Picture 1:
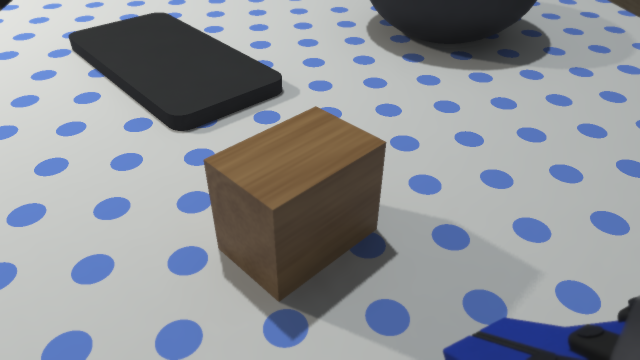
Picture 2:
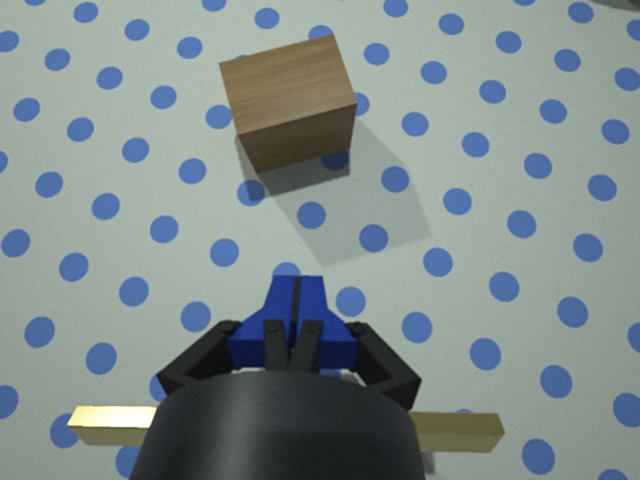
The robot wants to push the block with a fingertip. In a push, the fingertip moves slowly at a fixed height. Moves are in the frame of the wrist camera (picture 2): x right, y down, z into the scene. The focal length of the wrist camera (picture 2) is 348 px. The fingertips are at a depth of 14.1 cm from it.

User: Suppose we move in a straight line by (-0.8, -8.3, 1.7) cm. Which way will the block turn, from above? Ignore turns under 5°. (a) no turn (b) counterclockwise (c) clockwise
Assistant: c

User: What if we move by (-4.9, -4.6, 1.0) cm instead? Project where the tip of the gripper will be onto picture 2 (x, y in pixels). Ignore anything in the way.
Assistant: (187, 180)

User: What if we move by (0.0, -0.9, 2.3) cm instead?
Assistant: (301, 264)

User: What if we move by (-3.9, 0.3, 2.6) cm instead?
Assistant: (220, 289)
